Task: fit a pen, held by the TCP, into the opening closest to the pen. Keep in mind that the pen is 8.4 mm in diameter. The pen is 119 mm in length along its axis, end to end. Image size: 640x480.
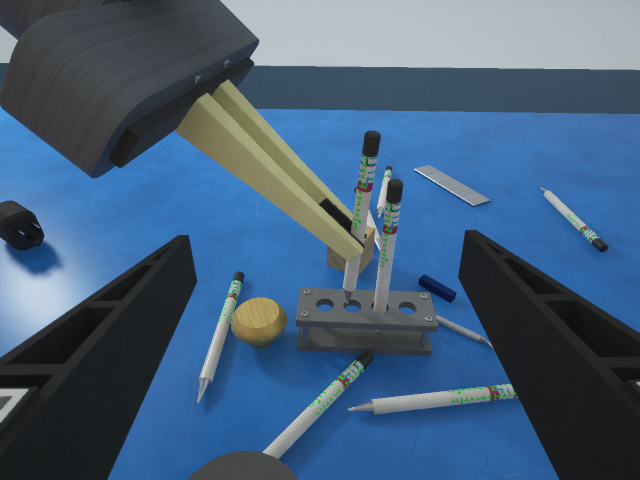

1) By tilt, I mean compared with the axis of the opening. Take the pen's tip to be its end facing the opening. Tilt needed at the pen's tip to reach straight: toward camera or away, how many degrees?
Away, 2°
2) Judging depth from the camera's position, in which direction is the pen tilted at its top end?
Away from the camera's position
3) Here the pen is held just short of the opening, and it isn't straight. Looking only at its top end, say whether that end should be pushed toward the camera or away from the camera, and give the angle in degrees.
Toward the camera, 2°
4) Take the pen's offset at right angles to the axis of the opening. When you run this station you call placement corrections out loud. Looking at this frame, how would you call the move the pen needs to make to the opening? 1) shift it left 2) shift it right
2
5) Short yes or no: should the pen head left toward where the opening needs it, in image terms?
No
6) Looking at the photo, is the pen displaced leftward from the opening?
Yes
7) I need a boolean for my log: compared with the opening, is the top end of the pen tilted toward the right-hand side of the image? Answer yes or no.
yes
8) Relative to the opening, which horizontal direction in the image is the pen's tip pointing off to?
Left
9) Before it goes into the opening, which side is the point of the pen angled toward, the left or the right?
It's angled toward the left.
